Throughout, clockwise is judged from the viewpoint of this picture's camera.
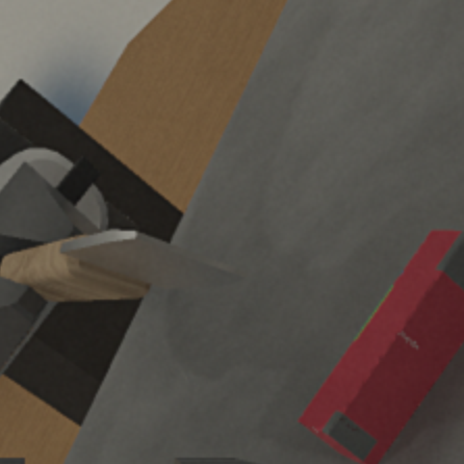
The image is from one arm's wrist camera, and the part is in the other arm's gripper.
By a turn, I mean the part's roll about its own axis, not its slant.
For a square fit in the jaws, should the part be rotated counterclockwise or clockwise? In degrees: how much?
Clockwise, 23°
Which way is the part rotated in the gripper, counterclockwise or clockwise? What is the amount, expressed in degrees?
Counterclockwise, 23°
